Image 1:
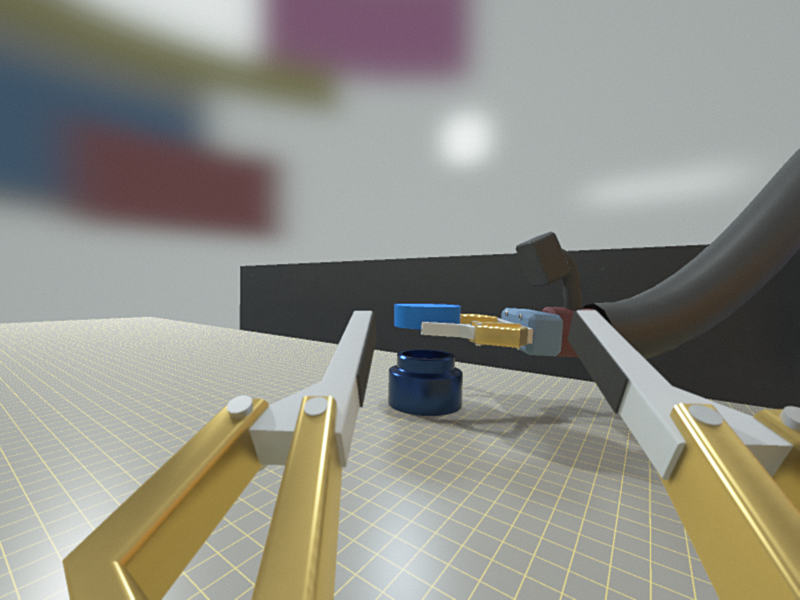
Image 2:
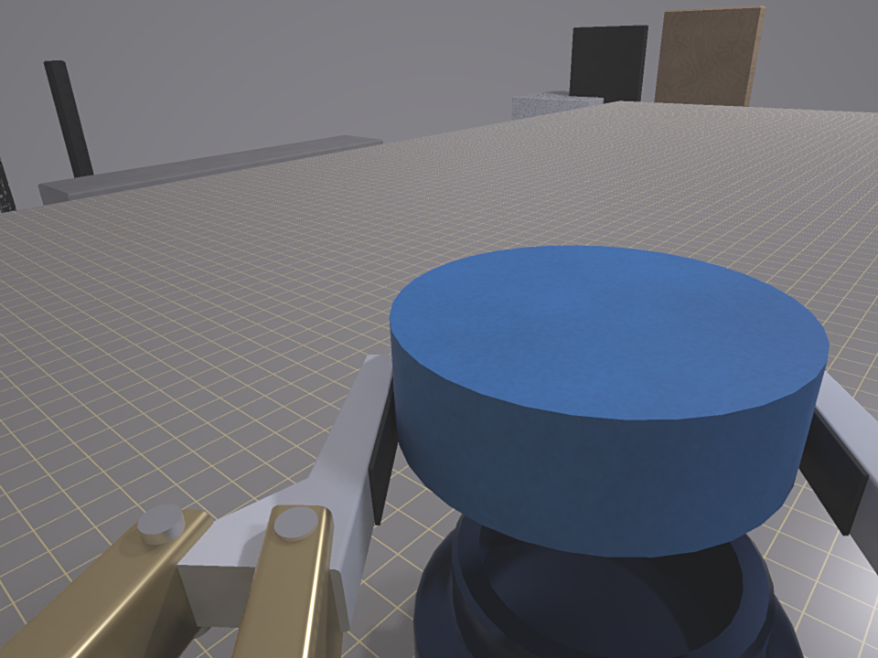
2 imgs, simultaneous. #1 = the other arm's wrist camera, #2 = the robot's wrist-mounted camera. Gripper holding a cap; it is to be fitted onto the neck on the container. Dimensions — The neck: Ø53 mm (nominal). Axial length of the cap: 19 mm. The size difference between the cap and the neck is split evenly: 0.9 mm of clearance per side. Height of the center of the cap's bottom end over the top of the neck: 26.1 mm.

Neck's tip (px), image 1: (425, 354)
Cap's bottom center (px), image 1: (426, 326)
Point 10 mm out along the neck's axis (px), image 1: (425, 343)
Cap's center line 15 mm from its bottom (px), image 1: (427, 309)
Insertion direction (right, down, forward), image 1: [-0.02, 1.00, 0.02]
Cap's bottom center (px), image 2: (584, 417)
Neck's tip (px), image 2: (605, 546)
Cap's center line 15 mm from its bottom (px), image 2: (591, 330)
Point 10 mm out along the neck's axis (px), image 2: (610, 501)
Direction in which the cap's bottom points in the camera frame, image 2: [0.02, 0.91, 0.42]
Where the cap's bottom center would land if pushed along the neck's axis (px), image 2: (573, 545)
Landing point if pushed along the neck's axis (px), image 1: (426, 355)
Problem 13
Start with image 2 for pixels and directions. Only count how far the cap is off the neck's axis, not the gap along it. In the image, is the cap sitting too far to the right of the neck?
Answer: No
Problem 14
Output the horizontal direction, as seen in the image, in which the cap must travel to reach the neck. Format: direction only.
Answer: right
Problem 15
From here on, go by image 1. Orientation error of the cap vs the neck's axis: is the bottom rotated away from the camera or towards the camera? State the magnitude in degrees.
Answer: 0.0°
